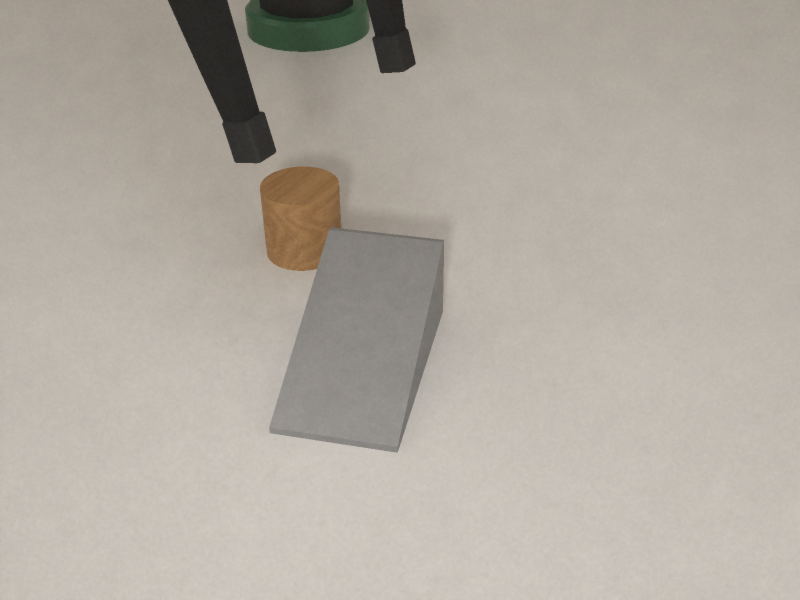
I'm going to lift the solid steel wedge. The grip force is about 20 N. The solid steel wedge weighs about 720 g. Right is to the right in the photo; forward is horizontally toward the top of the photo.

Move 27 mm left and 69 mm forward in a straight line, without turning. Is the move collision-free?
Yes
